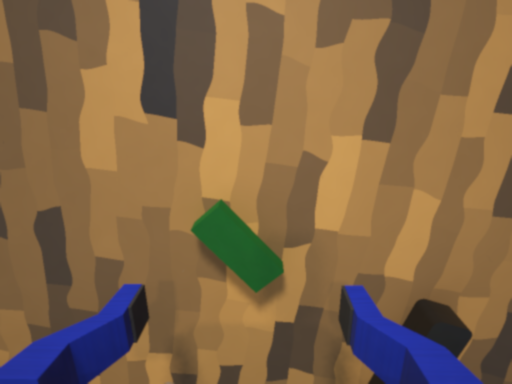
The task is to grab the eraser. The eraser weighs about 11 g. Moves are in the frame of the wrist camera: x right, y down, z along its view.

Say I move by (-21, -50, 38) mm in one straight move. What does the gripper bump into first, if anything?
The table

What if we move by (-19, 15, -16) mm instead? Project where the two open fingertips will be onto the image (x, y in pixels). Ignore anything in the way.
(88, 348) and (304, 351)

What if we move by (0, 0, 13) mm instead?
(156, 292) and (332, 293)

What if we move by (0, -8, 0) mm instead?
(147, 284) and (339, 286)

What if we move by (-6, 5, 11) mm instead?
(143, 302) and (322, 304)

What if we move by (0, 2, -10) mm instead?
(139, 312) and (345, 314)

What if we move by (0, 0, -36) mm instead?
(112, 335) and (366, 338)
